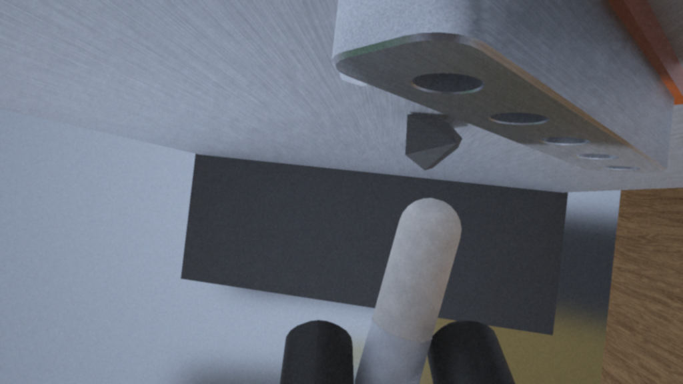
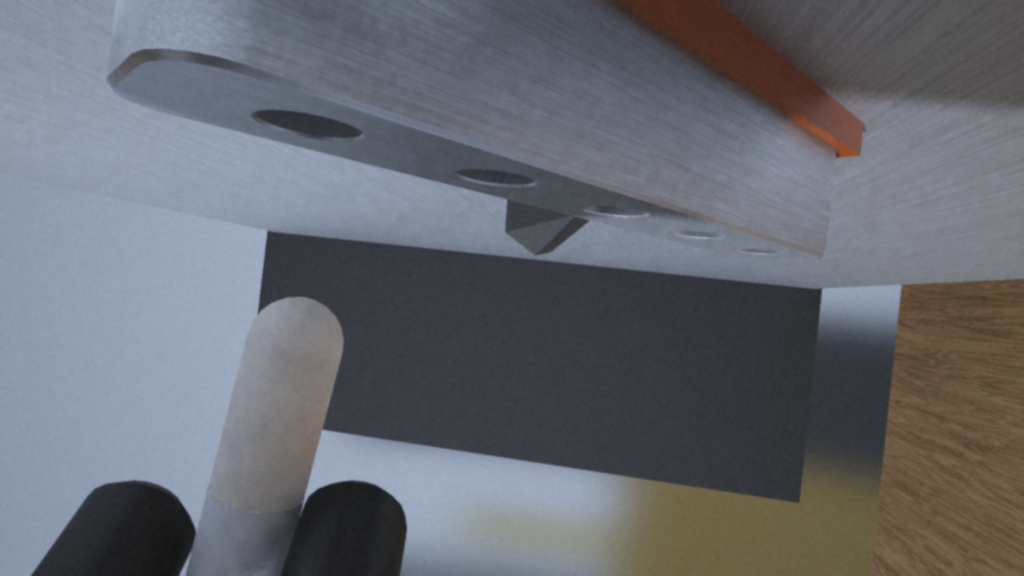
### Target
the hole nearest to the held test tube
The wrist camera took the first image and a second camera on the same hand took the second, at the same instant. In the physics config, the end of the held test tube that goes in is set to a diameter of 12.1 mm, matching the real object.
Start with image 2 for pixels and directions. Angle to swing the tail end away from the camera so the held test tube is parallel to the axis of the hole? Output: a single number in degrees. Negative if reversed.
-5.6
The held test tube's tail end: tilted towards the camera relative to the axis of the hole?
No
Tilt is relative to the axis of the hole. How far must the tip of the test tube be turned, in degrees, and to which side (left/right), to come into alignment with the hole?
7.3 degrees, left
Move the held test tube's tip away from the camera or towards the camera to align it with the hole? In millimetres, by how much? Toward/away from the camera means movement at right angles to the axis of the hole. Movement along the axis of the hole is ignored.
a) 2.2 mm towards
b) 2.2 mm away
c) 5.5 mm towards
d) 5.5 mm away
a
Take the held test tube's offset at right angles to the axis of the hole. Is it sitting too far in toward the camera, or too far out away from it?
Too far out away from it
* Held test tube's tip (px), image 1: (437, 199)
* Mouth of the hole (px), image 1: (446, 84)
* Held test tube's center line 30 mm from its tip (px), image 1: (396, 344)
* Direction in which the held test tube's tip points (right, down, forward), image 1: [0.26, -0.96, -0.04]
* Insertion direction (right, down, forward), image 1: [0.11, -0.99, 0.01]
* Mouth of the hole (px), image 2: (309, 126)
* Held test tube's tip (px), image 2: (307, 299)
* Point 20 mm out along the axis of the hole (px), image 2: (291, 283)
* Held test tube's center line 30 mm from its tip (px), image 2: (251, 516)
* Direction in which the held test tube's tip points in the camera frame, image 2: [0.26, -0.96, -0.04]
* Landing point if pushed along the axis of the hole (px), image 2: (326, 133)
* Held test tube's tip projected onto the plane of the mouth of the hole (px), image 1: (449, 89)
